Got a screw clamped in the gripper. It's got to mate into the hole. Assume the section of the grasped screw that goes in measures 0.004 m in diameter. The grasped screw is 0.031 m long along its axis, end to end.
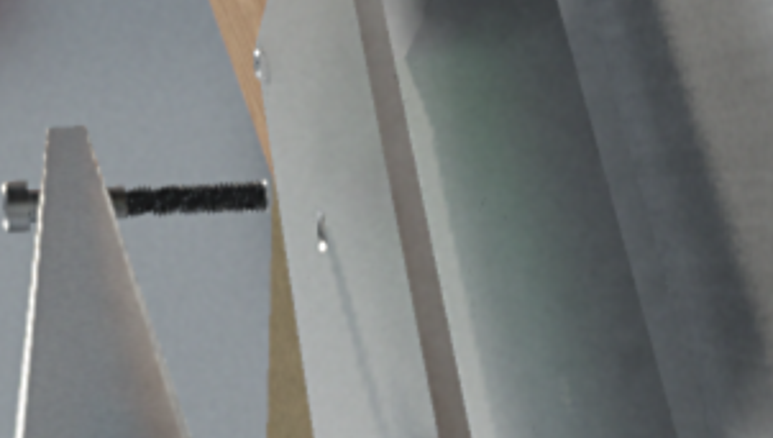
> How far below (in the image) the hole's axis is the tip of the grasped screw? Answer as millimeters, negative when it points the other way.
-4.4

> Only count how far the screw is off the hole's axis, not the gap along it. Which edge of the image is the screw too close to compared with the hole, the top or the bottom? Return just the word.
top

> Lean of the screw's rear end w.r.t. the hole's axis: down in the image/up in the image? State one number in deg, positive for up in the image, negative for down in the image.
1

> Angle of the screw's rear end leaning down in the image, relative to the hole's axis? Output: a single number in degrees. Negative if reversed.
-1

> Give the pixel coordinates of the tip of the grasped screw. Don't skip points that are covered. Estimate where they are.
[266, 195]

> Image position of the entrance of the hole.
[321, 230]

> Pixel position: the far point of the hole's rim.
[317, 230]

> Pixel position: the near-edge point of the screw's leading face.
[268, 195]

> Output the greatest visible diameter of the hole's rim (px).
37 px

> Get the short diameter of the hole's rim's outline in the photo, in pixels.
7 px

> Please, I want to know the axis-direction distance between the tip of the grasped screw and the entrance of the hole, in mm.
5.8 mm

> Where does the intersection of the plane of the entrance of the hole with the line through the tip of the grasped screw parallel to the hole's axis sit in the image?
[315, 193]

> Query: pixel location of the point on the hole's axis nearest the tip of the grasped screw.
[271, 232]
